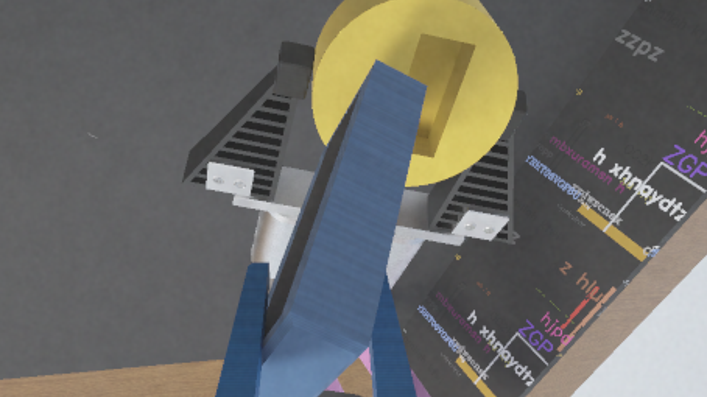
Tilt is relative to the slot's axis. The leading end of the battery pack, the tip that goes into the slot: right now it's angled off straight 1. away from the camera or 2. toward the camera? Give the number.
2
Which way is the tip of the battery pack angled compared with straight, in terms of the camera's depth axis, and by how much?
Toward the camera, 6°
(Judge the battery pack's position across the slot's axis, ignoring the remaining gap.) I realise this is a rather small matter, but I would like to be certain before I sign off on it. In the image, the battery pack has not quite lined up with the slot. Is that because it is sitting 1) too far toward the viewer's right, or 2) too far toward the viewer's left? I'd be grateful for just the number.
2
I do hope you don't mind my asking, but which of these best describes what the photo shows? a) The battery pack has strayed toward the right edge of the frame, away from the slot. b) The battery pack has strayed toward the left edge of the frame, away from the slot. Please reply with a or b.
b
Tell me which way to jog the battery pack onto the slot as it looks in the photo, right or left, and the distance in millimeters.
Right, 16 millimeters
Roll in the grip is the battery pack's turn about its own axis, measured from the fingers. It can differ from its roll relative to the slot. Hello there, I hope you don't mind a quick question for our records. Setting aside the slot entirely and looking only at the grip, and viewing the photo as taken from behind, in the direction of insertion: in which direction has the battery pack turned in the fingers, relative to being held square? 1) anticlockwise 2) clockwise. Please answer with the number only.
2
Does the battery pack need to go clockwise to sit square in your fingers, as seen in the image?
No
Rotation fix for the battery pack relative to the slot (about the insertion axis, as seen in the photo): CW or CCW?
CCW
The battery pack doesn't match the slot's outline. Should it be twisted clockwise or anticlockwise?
anticlockwise
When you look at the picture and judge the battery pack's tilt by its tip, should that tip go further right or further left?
The tip should go further left.
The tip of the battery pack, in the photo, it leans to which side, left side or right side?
right
